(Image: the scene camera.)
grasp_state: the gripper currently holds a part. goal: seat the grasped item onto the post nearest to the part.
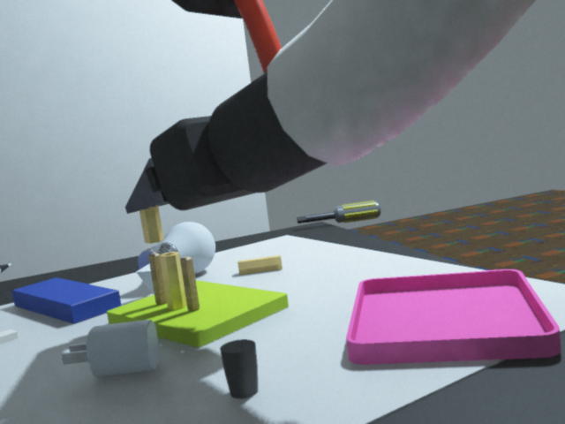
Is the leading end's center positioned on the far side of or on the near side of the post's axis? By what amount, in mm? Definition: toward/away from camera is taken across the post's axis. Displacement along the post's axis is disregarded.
Can't tell exactly from this view: probably between 10 mm to the near side and 6 mm to the far side. I'd look again from closer, or from another side.
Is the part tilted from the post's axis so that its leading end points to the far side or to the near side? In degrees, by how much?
1 deg to the far side
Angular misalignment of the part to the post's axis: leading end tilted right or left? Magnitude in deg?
1 deg right
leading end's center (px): (154, 241)
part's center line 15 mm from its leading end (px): (150, 221)
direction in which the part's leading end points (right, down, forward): [0.13, 0.98, 0.18]
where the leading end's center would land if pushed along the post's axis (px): (156, 253)
